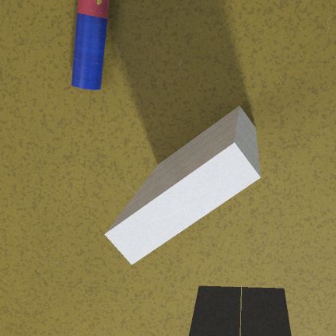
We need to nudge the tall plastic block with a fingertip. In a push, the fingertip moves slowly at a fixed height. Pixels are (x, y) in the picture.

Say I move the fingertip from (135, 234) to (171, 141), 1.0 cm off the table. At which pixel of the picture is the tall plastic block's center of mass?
(196, 169)

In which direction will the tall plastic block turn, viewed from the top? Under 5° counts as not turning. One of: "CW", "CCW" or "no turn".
CW
